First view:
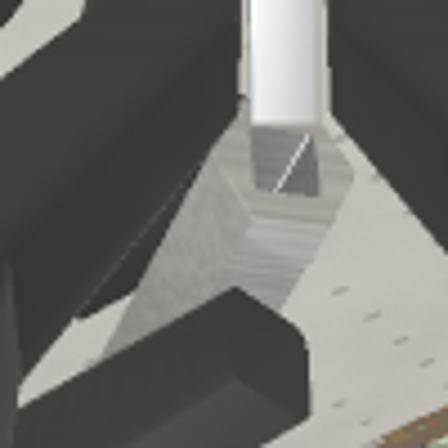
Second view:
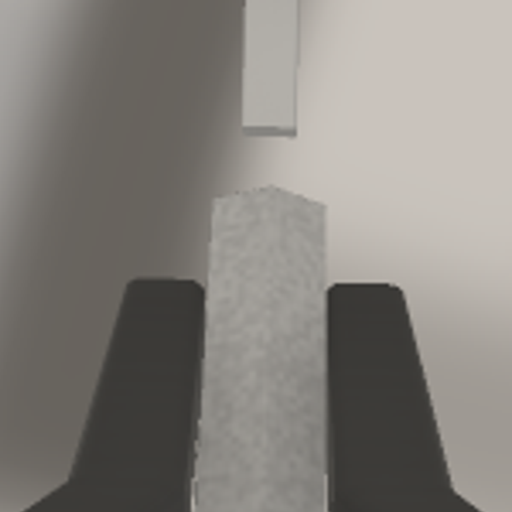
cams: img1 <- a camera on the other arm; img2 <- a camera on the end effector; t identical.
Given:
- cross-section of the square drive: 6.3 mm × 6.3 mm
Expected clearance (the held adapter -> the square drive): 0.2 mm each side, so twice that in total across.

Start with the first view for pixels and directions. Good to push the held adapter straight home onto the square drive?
No. Swing the held adapter's tail end 21° to the right, pivoting on its leading end. Twist it 6° anticlockwise, as seen from its tail end. Then guide it straight on.
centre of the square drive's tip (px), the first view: [284, 92]
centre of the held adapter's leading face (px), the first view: [284, 161]
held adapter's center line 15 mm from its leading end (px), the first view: [231, 253]
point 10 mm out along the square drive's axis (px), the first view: [284, 162]
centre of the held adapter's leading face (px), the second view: [267, 215]
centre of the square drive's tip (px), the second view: [269, 132]
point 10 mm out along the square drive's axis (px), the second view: [267, 216]
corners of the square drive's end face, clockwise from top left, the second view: [241, 126], [296, 127], [296, 137], [244, 136]
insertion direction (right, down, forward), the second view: [0.02, -0.97, 0.25]
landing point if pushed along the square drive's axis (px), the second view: [269, 132]
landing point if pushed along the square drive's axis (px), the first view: [284, 92]
